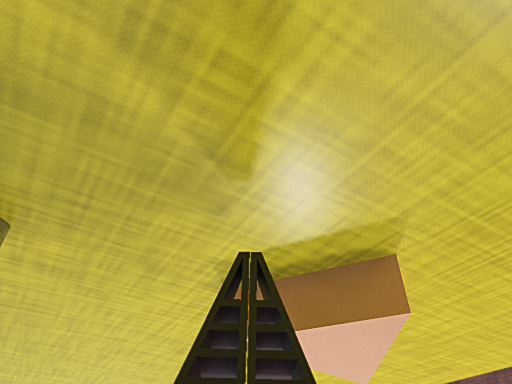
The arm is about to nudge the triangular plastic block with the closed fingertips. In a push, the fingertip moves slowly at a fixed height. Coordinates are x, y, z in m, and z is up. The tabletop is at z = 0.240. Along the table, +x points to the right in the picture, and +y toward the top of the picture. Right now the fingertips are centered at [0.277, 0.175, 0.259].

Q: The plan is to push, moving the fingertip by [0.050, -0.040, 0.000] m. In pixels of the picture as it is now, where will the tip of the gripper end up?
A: [379, 315]

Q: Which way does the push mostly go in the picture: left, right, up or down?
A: right

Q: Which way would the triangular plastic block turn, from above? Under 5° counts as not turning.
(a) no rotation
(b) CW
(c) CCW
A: b

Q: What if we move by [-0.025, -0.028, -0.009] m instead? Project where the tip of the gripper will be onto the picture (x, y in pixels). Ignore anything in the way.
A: [185, 275]

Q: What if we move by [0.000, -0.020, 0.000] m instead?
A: [250, 290]
